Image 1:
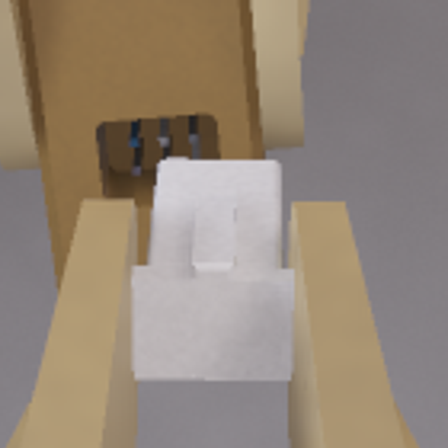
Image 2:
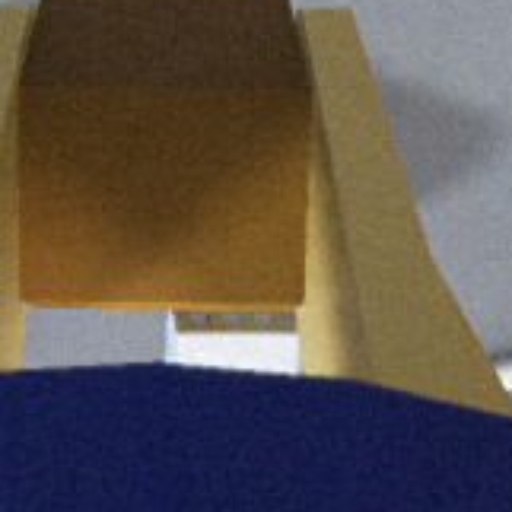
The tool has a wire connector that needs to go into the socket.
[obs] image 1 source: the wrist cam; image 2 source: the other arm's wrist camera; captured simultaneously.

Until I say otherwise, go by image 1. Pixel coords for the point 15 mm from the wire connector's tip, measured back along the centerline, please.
(214, 288)

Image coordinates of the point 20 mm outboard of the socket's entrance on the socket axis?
(152, 262)

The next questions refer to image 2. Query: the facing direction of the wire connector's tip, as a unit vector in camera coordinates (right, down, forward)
[0.03, -0.95, -0.32]

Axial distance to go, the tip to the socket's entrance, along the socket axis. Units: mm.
8 mm

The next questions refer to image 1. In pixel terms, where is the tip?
(219, 200)

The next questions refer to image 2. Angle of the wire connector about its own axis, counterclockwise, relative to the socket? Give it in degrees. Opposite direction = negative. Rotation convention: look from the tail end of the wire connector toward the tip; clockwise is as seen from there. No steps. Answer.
-5

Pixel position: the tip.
(234, 309)

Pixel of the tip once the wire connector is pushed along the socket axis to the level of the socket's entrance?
(237, 215)

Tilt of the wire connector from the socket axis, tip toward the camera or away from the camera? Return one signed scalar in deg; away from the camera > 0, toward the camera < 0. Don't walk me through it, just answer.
-2

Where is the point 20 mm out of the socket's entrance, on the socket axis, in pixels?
(169, 453)

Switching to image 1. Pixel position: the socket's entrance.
(160, 161)

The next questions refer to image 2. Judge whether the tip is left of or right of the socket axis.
Right

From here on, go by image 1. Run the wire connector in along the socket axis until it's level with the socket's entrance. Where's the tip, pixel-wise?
(219, 164)

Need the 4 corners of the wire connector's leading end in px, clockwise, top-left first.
(158, 157), (281, 158), (279, 243), (159, 241)

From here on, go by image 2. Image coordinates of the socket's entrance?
(172, 217)

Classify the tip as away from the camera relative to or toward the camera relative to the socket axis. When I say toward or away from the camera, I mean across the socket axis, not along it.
Away

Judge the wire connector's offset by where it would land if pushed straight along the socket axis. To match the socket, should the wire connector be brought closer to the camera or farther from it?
Closer
